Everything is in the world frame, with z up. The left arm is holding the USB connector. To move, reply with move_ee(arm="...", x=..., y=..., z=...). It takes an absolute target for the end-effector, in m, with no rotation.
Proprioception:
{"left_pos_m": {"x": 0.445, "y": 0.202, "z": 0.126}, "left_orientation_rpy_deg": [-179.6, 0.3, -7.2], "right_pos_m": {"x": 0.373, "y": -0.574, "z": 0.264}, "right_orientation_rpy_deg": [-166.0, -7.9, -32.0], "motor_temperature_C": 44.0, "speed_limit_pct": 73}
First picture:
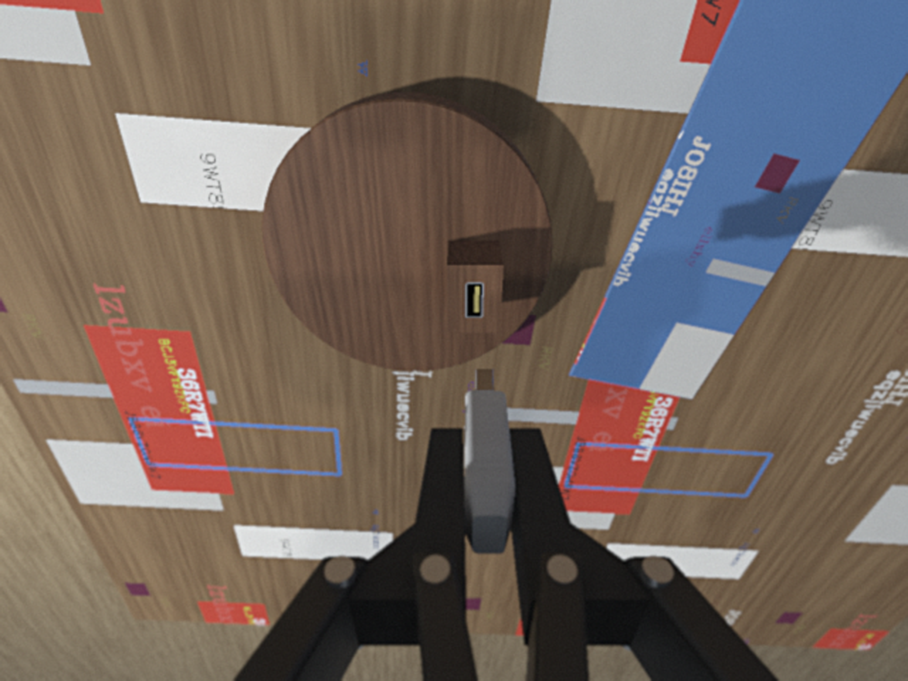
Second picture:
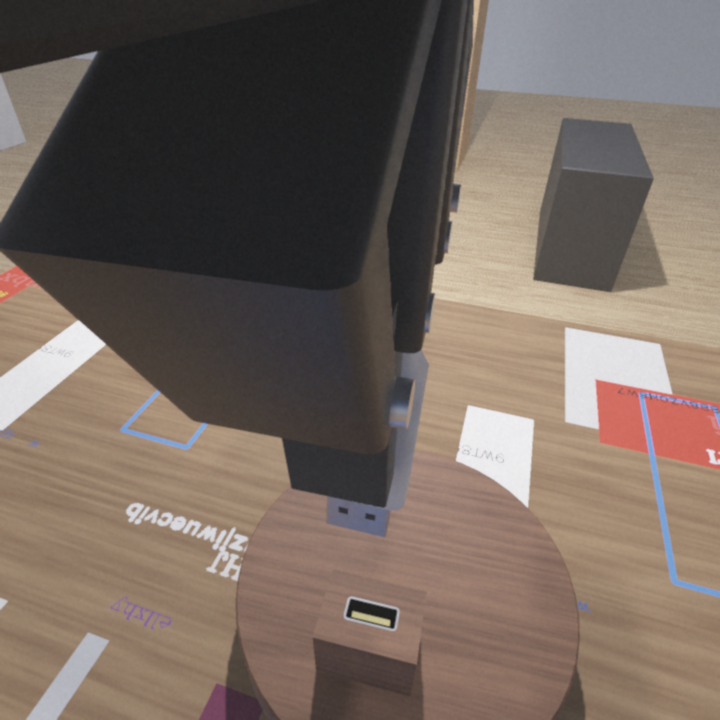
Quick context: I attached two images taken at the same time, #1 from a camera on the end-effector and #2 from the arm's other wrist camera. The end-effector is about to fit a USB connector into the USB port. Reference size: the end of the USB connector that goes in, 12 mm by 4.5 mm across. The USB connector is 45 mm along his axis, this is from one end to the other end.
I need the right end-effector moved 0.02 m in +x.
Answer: move_ee(arm="right", x=0.393, y=-0.574, z=0.264)
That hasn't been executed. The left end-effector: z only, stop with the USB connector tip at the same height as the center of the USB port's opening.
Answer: move_ee(arm="left", x=0.445, y=0.202, z=0.086)
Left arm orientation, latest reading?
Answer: [-179.6, 0.3, -7.2]
